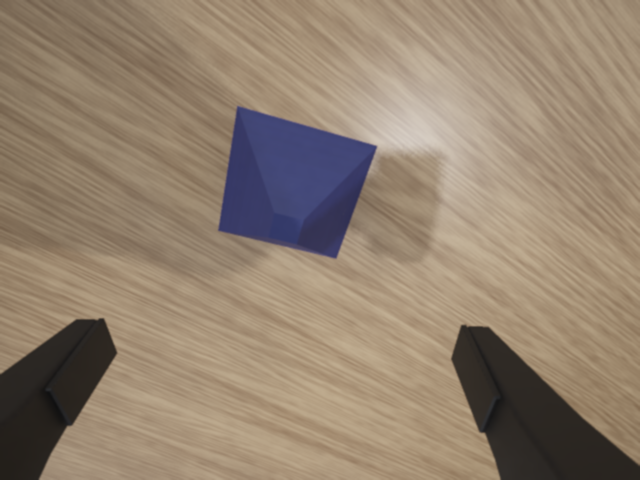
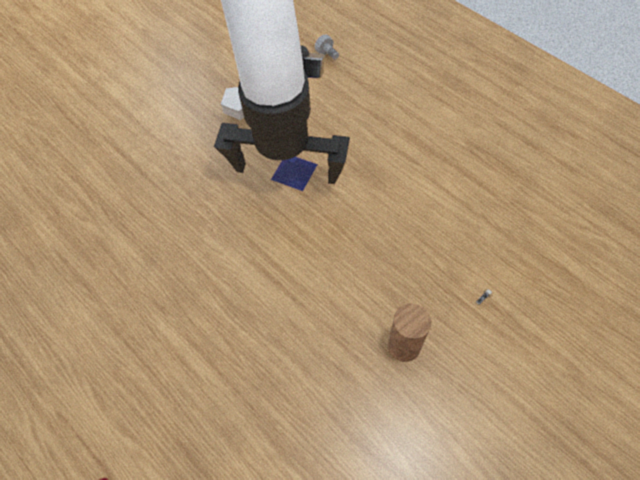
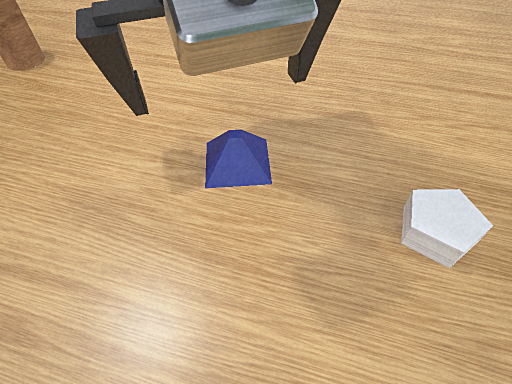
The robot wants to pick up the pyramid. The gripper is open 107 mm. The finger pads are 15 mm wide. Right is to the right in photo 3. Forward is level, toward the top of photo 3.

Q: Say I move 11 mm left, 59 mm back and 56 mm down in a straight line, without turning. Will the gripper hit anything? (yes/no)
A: yes
